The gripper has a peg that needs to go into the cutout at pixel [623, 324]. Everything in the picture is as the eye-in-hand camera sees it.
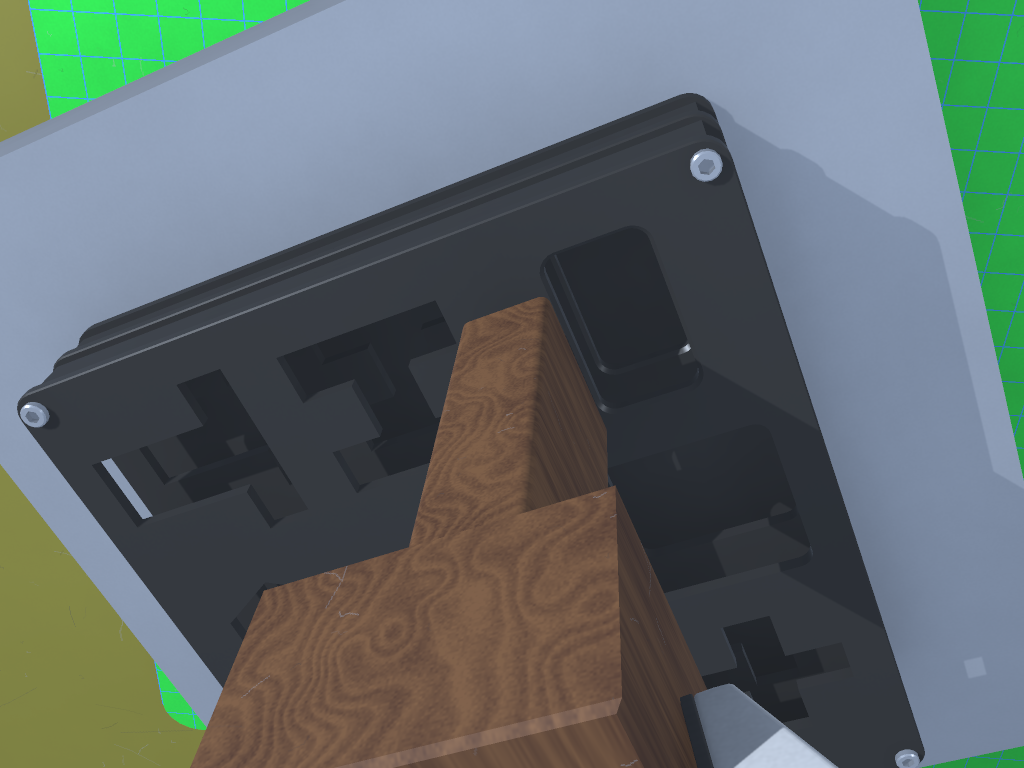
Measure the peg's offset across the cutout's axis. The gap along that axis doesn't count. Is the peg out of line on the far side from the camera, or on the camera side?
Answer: On the far side from the camera, 9 mm.
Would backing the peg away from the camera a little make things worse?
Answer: Yes
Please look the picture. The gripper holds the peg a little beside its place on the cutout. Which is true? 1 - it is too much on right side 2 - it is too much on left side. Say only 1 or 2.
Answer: 2
